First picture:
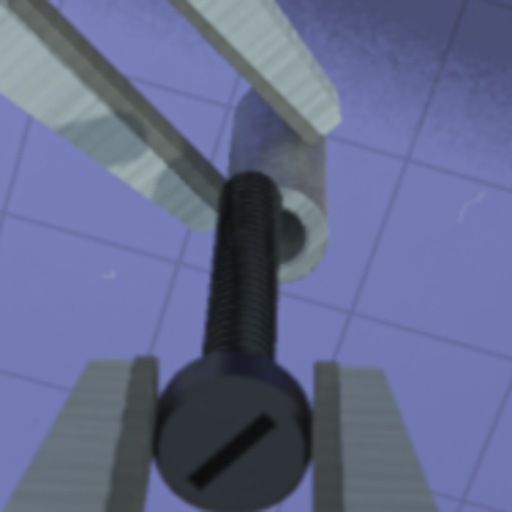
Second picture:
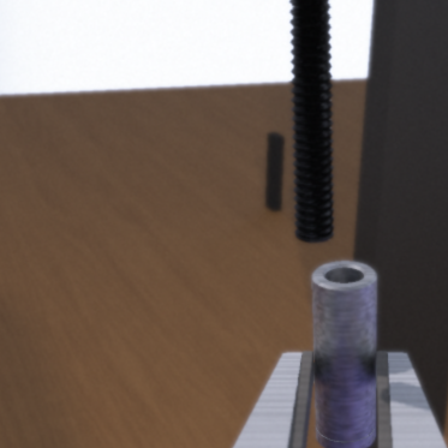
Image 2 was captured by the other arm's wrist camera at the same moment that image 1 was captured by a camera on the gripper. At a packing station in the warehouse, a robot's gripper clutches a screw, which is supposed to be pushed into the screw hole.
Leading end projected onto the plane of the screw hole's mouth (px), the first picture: [253, 157]
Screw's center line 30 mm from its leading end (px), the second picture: [310, 30]
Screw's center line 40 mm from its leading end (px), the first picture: [233, 422]
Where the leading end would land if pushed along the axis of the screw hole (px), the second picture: [315, 295]
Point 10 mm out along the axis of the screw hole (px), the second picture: [343, 215]
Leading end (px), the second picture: [314, 236]
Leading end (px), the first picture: [250, 198]
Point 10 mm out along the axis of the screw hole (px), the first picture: [272, 282]
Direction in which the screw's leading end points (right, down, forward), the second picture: [-0.01, 0.92, 0.38]
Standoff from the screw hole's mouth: 9.8 mm
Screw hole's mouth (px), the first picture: [274, 237]
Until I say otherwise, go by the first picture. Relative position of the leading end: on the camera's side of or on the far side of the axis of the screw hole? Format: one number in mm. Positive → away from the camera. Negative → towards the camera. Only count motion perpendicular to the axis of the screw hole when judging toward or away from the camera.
-8.4
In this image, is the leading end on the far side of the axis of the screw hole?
No
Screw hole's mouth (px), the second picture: [344, 273]
